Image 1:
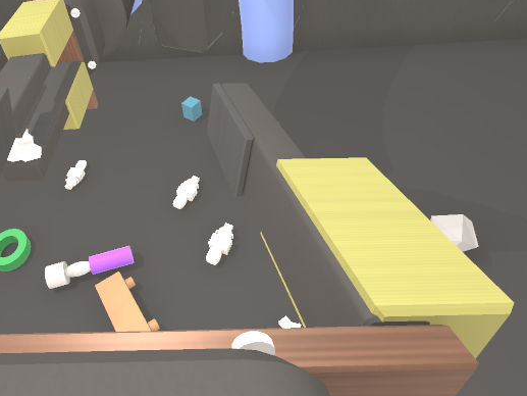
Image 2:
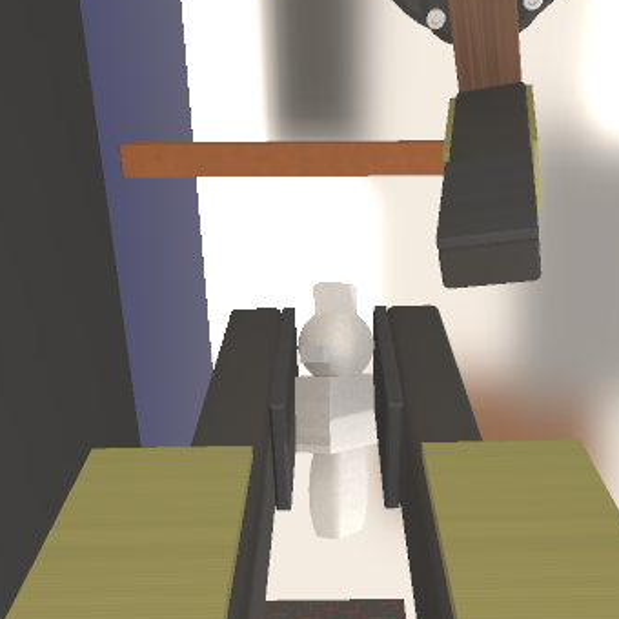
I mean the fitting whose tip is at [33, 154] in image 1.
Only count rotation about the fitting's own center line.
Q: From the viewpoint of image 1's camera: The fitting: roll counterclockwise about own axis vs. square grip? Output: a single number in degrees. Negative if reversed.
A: -30.8
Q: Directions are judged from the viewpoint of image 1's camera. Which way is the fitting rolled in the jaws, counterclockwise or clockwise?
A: clockwise
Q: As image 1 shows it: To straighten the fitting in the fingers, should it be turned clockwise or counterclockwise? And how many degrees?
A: 30.8 degrees counterclockwise
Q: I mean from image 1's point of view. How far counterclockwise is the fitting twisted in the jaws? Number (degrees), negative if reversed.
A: -30.8
